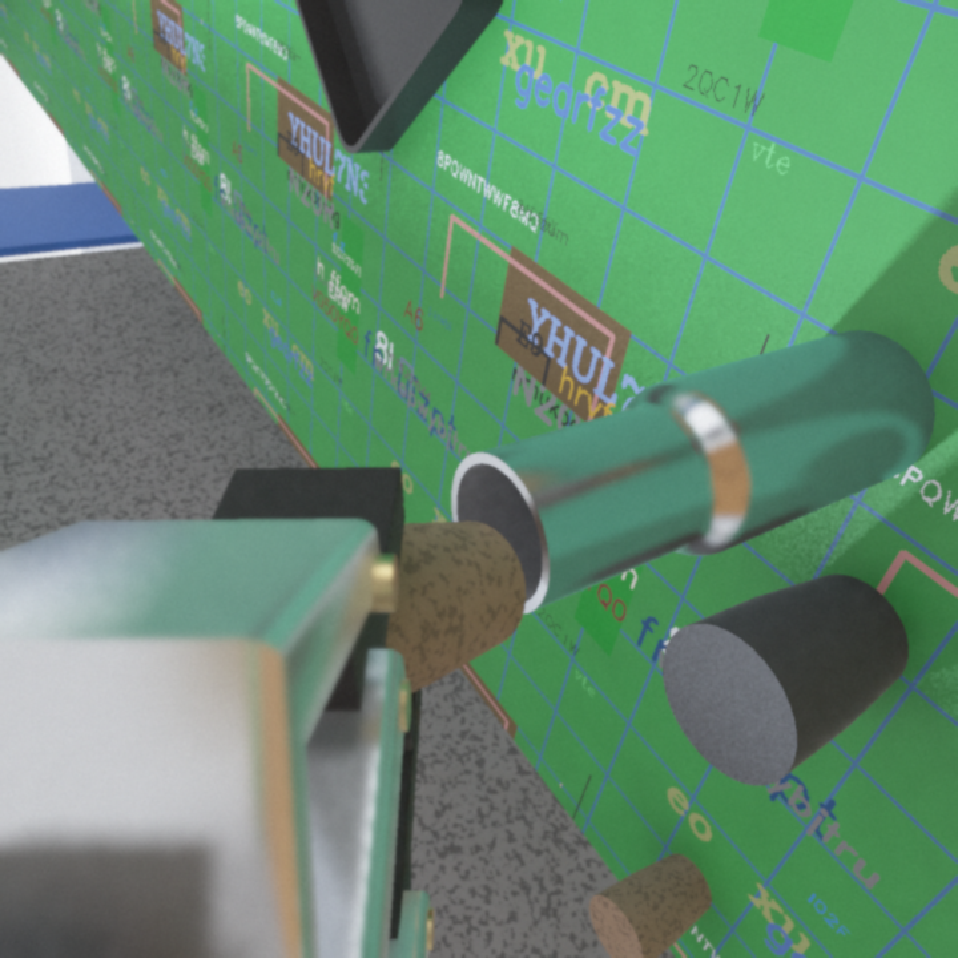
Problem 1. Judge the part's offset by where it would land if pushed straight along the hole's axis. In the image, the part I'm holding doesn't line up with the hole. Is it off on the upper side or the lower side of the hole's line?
lower

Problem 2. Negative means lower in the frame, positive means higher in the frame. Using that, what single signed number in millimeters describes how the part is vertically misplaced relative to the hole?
-6.2 mm

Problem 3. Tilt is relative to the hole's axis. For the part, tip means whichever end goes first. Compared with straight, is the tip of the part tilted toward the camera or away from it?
The tip is tilted 19° away from the camera.

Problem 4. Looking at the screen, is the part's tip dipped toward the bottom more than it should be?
Yes

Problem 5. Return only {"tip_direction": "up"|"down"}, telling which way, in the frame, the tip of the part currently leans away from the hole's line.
{"tip_direction": "down"}

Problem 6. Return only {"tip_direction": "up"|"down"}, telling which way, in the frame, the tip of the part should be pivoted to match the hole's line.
{"tip_direction": "up"}

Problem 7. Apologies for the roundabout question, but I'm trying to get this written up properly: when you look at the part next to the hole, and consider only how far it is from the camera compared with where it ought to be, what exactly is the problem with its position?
It's too close to the camera
